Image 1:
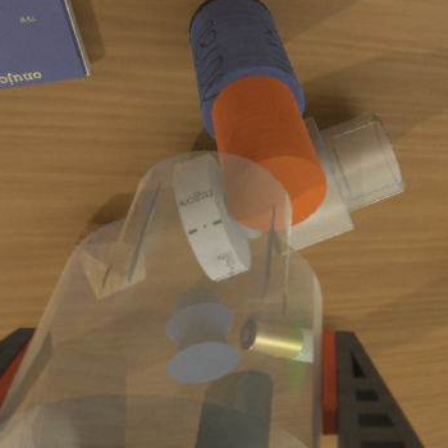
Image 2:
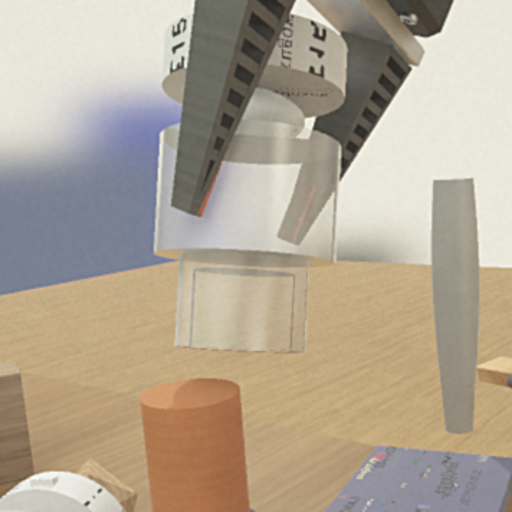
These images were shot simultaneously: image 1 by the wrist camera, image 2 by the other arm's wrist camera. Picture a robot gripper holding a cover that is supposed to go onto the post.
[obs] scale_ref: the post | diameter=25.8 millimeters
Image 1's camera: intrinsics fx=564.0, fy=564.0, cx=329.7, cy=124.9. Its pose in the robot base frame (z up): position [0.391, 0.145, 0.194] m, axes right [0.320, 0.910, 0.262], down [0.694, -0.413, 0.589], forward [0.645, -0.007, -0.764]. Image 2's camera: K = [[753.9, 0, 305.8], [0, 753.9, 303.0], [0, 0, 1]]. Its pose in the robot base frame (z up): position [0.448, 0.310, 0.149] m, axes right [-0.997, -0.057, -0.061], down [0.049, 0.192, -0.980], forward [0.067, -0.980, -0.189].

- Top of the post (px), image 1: (278, 195)
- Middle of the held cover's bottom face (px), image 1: (214, 209)
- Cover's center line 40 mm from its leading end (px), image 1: (180, 373)
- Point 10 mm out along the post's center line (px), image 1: (286, 223)
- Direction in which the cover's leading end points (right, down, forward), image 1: [-0.01, -0.60, 0.80]
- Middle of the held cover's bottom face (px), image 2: (240, 349)
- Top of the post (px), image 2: (190, 392)
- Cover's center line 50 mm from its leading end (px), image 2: (250, 168)
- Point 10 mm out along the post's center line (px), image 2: (186, 355)
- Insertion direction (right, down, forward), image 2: [0.06, 0.98, 0.19]
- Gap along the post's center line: 7.7 mm
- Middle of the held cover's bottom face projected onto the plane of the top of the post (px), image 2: (242, 376)
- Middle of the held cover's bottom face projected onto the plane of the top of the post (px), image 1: (211, 186)
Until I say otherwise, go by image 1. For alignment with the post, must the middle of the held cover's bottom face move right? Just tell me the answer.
Yes
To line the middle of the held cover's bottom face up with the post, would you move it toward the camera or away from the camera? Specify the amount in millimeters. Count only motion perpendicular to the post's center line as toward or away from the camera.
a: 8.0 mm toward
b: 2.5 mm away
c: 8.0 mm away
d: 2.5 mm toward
c
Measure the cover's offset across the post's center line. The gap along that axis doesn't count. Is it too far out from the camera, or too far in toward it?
Too far in toward the camera, 8.0 mm.
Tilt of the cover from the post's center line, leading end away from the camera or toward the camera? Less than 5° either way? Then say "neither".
neither
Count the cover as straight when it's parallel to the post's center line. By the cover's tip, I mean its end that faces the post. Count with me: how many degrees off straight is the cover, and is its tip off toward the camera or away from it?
1.7 degrees, away from the camera.
